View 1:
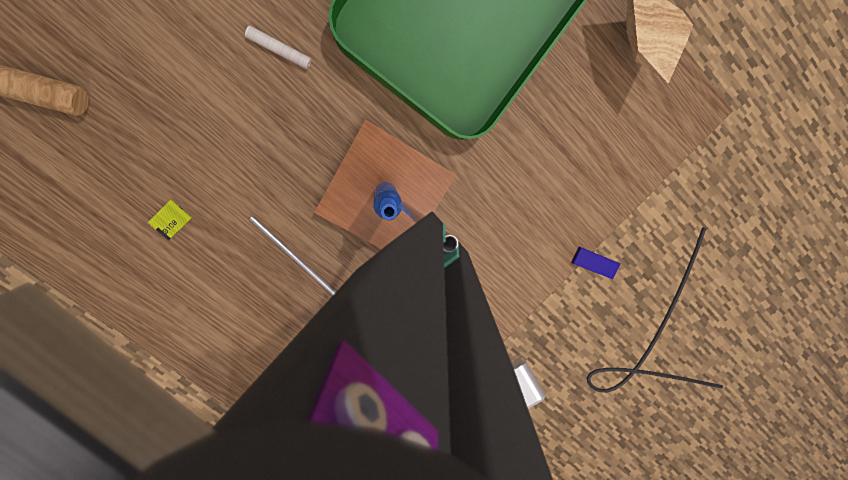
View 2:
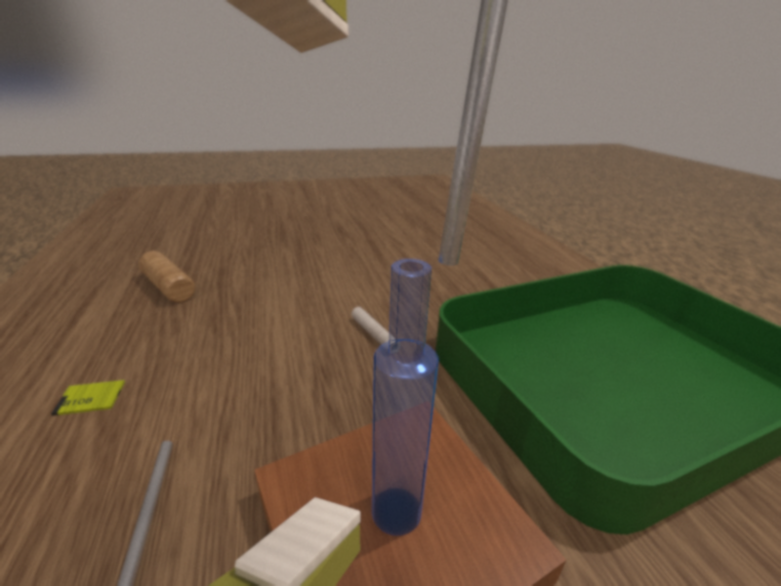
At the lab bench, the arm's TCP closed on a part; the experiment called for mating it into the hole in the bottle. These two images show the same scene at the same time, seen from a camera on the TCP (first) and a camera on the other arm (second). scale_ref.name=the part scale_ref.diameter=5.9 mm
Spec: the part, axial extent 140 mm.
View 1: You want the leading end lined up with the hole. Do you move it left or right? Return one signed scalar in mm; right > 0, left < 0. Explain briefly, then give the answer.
Leading end at (403, 205), hole at (389, 211)
Gap along the axis ≈ 2.4 mm
Pushed straight in, it lands at (403, 205)
Its miss has a component of 14.2 px right
Scale that way ≈ 1.48 px/mm
Offset = 14.2 / 1.48 = 9.6 mm
Final answer: -9.6
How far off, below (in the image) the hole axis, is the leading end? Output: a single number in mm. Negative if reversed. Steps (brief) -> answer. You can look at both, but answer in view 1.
Leading end at (403, 205), hole at (389, 211)
Gap along the axis ≈ 2.4 mm
Pushed straight in, it lands at (403, 205)
Its miss has a component of 6.5 px up in the image
Scale that way ≈ 1.47 px/mm
Offset = 6.5 / 1.47 = 4.4 mm
Final answer: -4.4
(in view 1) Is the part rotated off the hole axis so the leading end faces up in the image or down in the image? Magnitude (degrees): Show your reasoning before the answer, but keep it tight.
Leading end at (403, 205)
50 mm back along its center line: (413, 214)
If it were straight, that would be at (409, 217)
The difference has a component of 3.7 px up in the image
At about 1.79 px/mm, that's 3.7 / 1.79 = 2.1 mm
Its rear end leans asin(2.1 / 50) = 2° that way, so its leading end points down in the image
Final answer: 2 degrees down
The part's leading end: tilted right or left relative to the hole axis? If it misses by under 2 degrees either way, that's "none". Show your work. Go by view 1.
Leading end at (403, 205)
50 mm back along its center line: (413, 214)
If it were straight, that would be at (409, 217)
The difference has a component of 4.6 px right
At about 1.81 px/mm, that's 4.6 / 1.81 = 2.5 mm
Its rear end leans asin(2.5 / 50) = 3° that way, so its leading end points left
Final answer: left
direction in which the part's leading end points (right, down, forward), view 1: [-0.16, -0.17, 0.97]
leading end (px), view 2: (448, 261)
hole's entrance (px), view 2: (411, 266)
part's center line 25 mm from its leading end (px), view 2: (463, 174)
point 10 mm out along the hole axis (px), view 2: (413, 234)
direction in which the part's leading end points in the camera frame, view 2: [-0.09, 0.88, 0.47]
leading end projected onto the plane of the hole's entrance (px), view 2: (447, 268)
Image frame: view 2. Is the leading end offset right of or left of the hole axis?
right
